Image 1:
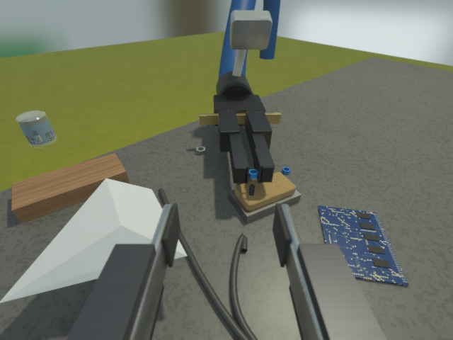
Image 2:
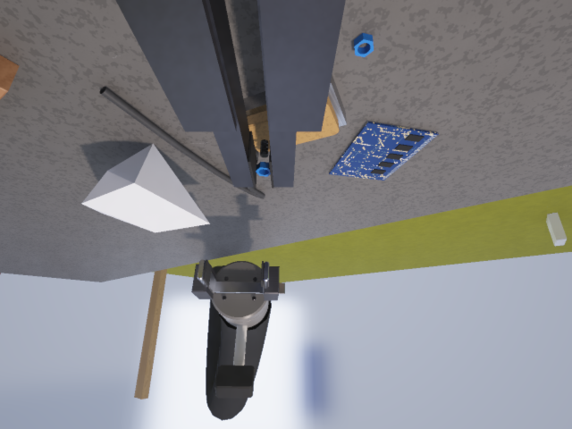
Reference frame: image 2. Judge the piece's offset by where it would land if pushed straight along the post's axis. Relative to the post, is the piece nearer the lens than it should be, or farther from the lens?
Nearer

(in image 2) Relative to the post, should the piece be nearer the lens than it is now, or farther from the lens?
Farther

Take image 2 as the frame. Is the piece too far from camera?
No
